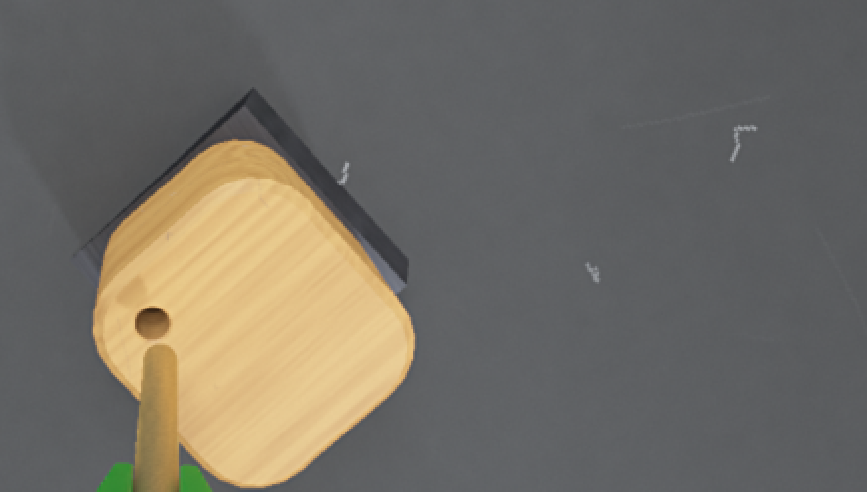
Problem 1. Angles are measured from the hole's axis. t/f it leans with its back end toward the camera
true

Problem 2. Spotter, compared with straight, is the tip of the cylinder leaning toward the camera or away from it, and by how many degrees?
Away from the camera, 3°

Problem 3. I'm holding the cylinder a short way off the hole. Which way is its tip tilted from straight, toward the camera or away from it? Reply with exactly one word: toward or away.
away

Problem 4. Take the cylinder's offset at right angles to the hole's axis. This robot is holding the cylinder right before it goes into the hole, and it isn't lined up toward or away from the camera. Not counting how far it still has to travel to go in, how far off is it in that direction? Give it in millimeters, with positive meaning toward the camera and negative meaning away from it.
-2.7 mm

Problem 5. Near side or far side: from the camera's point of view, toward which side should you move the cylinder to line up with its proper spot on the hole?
Near side

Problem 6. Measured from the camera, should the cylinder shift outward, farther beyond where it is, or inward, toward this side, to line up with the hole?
Inward

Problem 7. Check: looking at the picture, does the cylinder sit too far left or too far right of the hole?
Too far right

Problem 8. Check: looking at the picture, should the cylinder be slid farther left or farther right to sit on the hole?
Farther left
